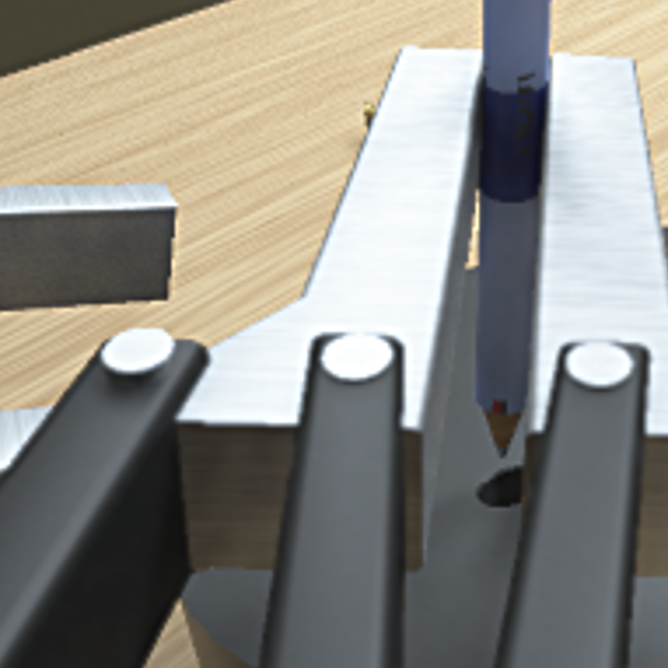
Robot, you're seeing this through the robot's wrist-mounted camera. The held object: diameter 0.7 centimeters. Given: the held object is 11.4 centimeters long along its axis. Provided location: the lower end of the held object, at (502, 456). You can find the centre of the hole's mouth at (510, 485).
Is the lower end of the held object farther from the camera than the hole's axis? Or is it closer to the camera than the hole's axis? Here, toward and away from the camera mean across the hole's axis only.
farther

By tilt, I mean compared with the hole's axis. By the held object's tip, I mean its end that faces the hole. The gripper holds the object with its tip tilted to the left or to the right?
The tip is tilted to the left.

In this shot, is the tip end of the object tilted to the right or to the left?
It's tilted to the left.

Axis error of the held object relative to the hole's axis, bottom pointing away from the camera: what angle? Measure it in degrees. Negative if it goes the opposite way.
+14

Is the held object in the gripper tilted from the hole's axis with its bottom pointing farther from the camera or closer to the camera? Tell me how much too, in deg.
14° farther

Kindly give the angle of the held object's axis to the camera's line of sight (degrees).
47

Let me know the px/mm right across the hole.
8.5

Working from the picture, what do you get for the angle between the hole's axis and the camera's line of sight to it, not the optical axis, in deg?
59

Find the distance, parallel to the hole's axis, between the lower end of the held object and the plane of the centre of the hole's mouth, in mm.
2 mm

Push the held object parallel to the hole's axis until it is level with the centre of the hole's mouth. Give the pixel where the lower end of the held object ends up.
(506, 473)

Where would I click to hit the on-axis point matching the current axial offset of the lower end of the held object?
(507, 468)
